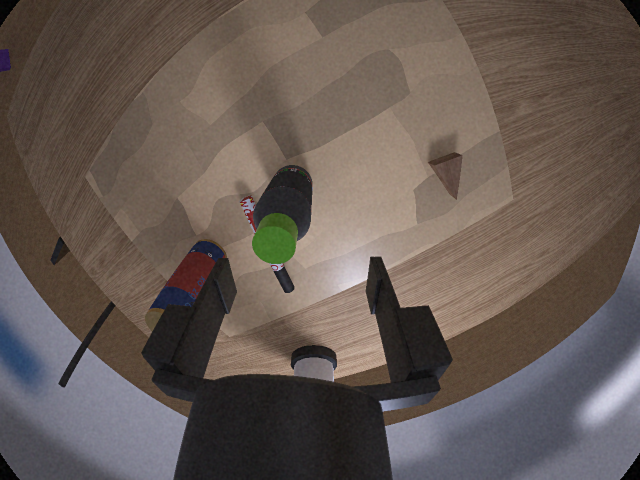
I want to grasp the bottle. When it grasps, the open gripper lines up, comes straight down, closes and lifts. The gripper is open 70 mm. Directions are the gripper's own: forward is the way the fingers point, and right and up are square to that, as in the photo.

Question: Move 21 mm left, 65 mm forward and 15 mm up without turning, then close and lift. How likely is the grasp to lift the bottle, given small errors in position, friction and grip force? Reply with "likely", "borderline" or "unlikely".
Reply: borderline

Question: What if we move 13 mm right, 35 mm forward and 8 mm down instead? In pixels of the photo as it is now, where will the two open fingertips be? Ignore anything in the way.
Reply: (269, 252) and (376, 251)

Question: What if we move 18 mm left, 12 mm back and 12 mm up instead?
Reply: (188, 270) and (335, 271)

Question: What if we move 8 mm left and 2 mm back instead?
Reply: (218, 277) and (352, 277)

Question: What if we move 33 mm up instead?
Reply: (220, 218) and (375, 215)
